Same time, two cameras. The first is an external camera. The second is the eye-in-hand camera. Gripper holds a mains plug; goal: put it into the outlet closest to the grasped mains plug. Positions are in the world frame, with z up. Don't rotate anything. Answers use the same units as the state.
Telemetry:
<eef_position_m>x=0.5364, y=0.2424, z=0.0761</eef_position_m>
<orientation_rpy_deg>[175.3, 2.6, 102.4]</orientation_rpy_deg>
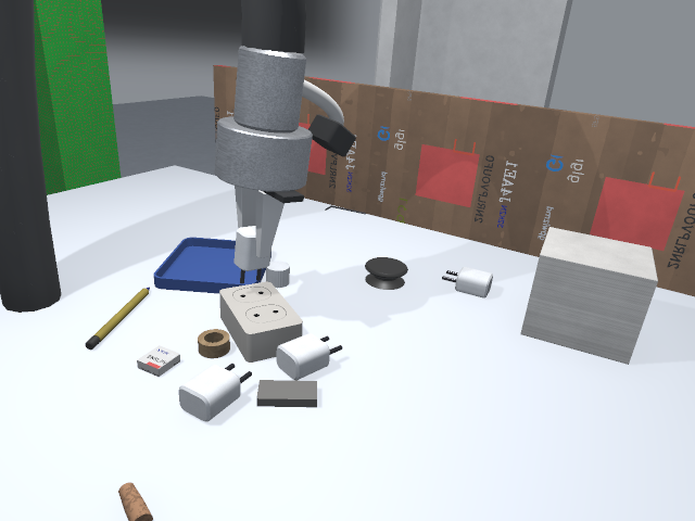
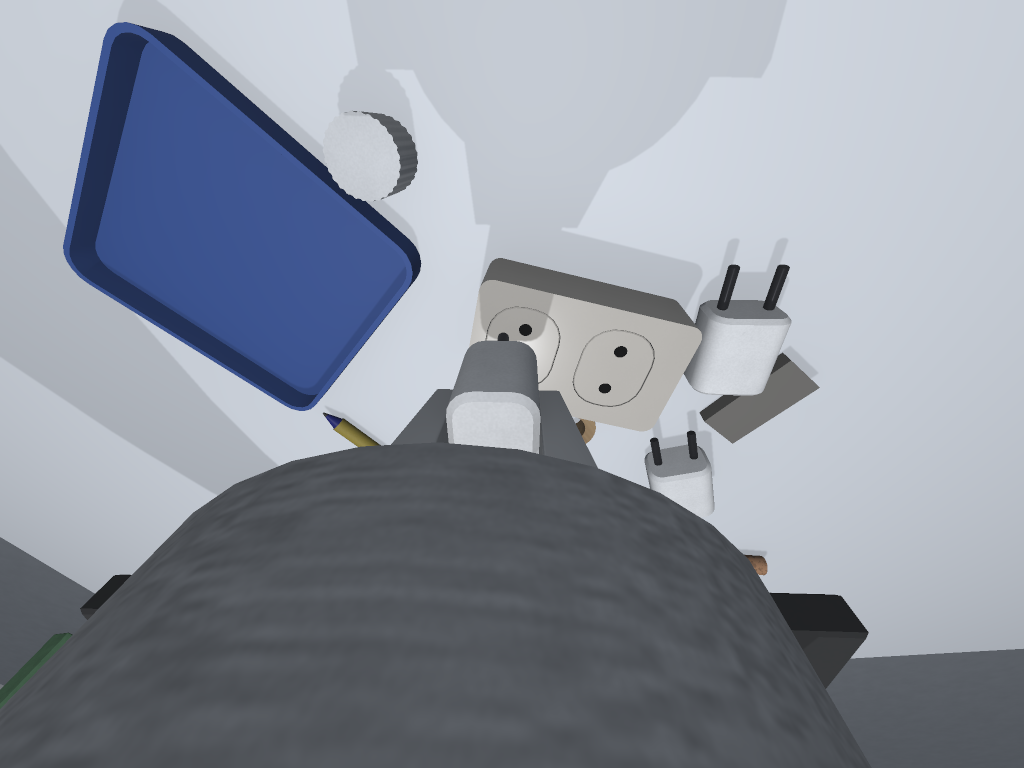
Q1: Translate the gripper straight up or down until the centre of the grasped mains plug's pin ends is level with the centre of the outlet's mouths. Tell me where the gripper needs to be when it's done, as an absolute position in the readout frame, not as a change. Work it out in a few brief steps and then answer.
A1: Now at x=0.5364, y=0.2424, z=0.0761
Move by x=0.0000, y=0.0000, z=-0.0115
x: 0.5364 + 0.0000 = 0.5364
y: 0.2424 + 0.0000 = 0.2424
z: 0.0761 - 0.0115 = 0.0646
Answer: x=0.5364, y=0.2424, z=0.0646
